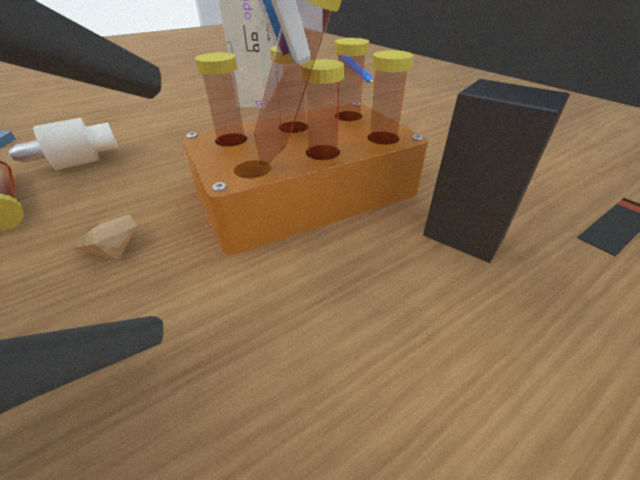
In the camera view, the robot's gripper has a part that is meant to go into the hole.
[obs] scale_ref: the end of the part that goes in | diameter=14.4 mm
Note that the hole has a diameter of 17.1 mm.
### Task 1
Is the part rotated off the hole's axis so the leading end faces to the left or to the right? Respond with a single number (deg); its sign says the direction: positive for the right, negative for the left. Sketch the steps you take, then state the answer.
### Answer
Leading end at [263, 163]
50 mm back along its center line: [297, 47]
If it were straight, that would be at [246, 35]
The difference has a component of 48.5 px to the right
At about 2.83 px/mm, that's 48.5 / 2.83 = 17.1 mm
Its rear end leans asin(17.1 / 50) = 20° that way, so its leading end points to the left
Answer: -20
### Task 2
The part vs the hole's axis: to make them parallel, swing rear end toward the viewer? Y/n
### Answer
No
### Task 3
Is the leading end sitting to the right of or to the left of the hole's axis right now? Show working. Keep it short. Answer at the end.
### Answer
Leading end at [263, 163], hole at [252, 168]
Gap along the axis ≈ 2.4 mm
Pushed straight in, it lands at [264, 168]
Its miss has a component of 11.3 px to the right
Scale that way ≈ 2.22 px/mm
Offset = 11.3 / 2.22 = 5.1 mm
Answer: Right
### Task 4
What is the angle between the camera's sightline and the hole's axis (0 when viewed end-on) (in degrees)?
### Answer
62°
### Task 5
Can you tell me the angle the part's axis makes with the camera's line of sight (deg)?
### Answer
58°
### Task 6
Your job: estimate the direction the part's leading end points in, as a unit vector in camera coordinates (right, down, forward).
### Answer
[-0.35, 0.67, 0.65]
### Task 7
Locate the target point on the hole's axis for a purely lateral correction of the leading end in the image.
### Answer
[251, 164]
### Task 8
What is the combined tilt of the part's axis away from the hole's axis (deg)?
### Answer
22°
